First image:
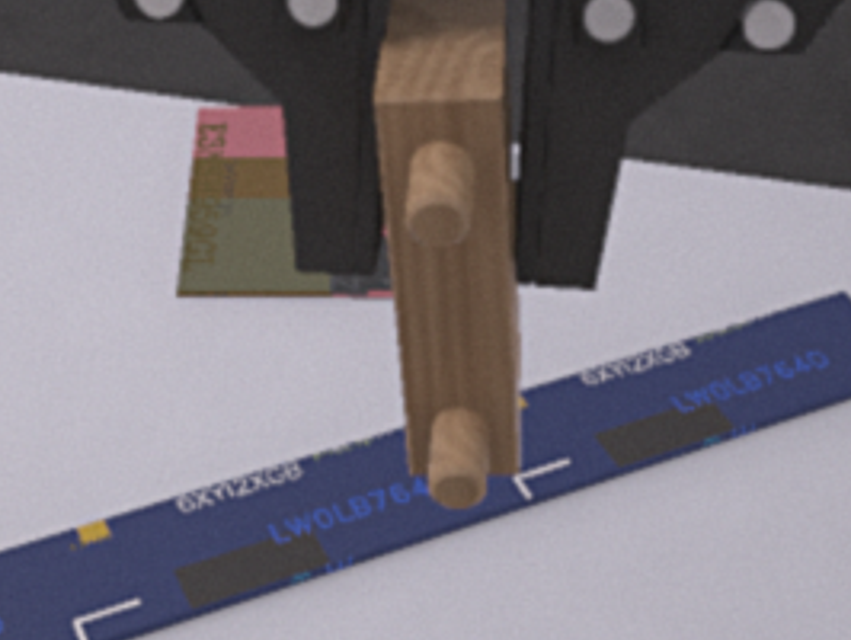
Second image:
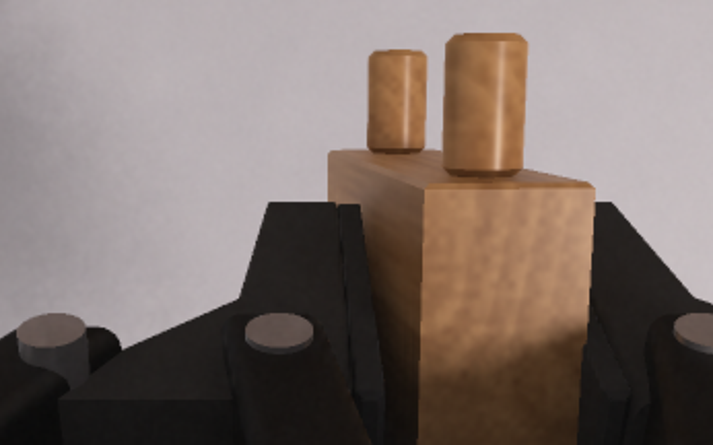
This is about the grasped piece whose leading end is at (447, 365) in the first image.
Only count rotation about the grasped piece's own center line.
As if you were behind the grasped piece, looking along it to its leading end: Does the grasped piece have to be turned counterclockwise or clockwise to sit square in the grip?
Counterclockwise

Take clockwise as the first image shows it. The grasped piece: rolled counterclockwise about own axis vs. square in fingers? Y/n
Yes

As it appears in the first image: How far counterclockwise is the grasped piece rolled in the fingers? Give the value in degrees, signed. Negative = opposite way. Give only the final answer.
6

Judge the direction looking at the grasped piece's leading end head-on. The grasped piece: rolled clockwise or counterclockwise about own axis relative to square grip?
Counterclockwise
